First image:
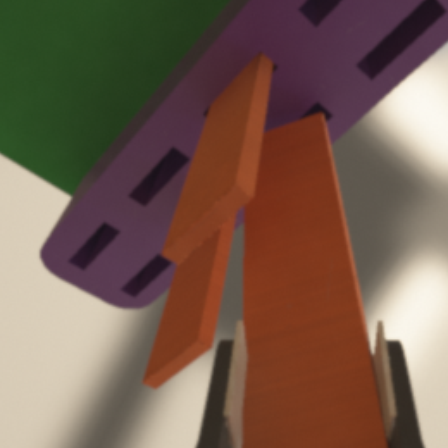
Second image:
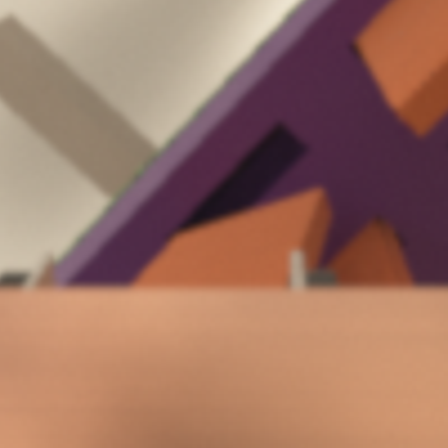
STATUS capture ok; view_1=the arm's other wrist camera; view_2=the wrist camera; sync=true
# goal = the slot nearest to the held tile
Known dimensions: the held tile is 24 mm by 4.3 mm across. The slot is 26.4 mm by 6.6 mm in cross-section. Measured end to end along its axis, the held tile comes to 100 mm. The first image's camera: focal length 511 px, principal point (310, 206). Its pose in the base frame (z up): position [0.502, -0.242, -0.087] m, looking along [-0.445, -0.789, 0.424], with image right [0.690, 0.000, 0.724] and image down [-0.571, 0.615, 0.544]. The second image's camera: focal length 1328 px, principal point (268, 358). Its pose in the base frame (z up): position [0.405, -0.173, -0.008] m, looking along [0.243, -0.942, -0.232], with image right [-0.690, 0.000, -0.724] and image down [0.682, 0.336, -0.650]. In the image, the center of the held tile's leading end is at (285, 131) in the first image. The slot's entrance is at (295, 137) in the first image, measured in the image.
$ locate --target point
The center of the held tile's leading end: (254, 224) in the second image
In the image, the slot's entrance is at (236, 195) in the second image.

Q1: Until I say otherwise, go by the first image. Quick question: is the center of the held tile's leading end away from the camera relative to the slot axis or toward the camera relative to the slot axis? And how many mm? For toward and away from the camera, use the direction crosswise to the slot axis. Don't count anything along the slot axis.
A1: Toward, 4 mm
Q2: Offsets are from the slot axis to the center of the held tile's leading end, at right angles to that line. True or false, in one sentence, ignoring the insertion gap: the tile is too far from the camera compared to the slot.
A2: False, it is not too far from the camera.
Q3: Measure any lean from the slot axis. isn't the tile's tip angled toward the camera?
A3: yes
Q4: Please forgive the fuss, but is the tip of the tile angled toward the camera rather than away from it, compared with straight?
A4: Yes
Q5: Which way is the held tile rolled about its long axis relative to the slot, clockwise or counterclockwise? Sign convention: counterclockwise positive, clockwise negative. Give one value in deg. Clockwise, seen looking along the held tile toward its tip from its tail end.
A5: -27
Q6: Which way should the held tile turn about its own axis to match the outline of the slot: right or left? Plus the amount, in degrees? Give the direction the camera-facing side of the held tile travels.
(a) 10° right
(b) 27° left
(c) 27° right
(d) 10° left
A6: b
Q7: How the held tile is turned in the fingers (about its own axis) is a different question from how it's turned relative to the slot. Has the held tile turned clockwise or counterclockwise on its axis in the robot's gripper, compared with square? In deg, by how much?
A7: Counterclockwise, 19°
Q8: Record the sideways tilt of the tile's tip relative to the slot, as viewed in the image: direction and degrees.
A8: Left, 5°
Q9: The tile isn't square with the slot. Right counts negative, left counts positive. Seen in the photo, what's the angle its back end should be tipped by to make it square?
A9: 5°
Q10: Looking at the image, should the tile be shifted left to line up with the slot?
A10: No
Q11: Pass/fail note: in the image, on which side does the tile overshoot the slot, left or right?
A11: Left
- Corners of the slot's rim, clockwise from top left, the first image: (258, 157), (317, 101), (333, 115), (274, 169)
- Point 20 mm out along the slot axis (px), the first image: (293, 174)
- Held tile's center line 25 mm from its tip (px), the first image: (290, 186)
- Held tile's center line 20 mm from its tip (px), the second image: (239, 247)
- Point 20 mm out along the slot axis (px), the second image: (233, 225)
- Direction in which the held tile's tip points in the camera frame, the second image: [0.09, -0.26, 0.96]
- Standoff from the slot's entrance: 3 mm
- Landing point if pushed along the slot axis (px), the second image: (254, 219)
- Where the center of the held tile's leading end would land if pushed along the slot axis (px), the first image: (285, 125)
